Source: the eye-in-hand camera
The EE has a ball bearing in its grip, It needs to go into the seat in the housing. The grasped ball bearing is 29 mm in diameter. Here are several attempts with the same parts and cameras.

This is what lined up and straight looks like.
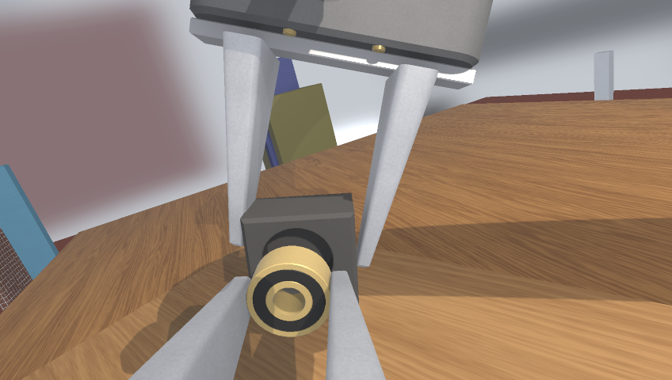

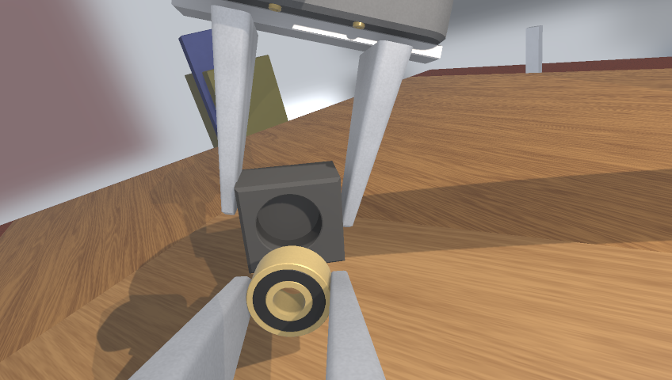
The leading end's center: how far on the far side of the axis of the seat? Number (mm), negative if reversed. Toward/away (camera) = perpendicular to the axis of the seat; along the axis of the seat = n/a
7.2

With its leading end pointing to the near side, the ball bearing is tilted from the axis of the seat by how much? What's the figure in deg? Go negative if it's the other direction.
-4

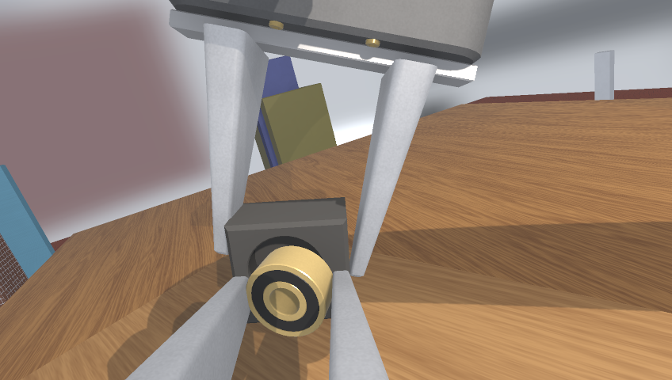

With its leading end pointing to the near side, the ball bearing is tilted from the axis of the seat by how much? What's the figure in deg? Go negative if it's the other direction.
5

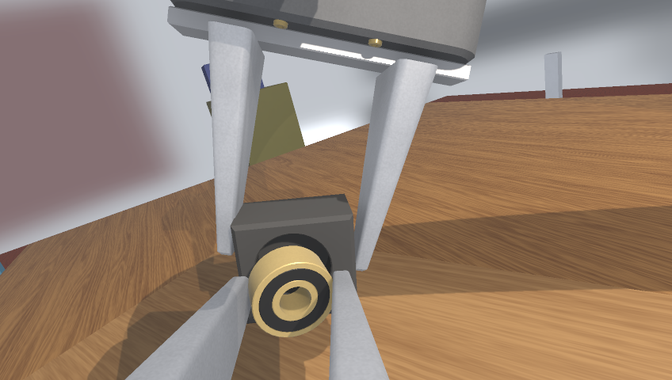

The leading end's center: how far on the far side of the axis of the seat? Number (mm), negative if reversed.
1.6

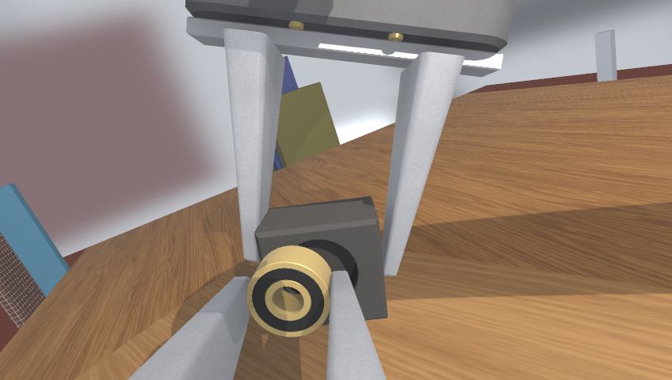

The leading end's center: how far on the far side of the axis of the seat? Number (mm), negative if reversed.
2.0

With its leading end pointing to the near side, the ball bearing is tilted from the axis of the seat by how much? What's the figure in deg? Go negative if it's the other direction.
-1
